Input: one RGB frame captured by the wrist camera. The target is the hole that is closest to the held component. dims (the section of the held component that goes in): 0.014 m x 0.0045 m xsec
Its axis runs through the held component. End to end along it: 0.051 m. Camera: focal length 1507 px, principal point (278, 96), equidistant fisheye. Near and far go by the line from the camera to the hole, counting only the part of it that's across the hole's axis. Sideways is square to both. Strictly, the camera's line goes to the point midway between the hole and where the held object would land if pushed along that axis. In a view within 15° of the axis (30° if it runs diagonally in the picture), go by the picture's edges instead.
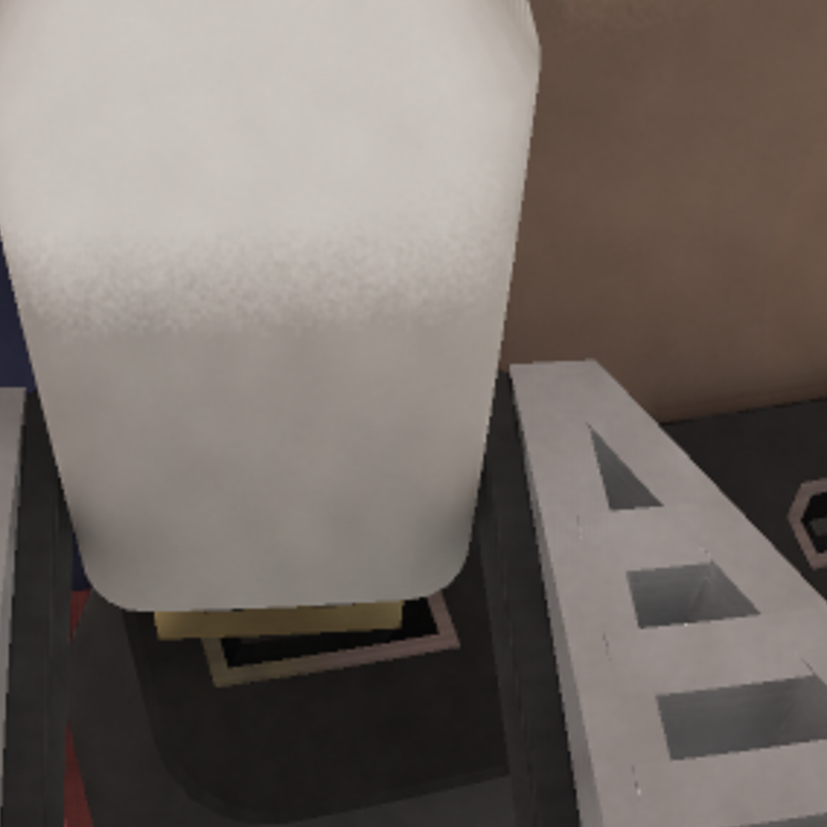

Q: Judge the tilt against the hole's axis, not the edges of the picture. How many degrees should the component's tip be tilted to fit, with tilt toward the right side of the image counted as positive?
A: -15°
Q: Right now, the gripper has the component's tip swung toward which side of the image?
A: Right
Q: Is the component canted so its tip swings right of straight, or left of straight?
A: Right
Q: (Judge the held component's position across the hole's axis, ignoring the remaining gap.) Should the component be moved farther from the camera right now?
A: Yes
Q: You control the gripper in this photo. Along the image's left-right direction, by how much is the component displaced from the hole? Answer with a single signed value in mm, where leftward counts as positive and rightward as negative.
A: +2.9 mm
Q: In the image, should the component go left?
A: No
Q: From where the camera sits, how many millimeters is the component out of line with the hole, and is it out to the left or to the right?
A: 2.9 mm, to the left
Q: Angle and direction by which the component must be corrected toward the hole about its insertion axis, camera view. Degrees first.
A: 14° counterclockwise
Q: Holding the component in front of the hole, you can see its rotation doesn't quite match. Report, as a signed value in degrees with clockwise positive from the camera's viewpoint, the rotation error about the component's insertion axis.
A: +14 degrees
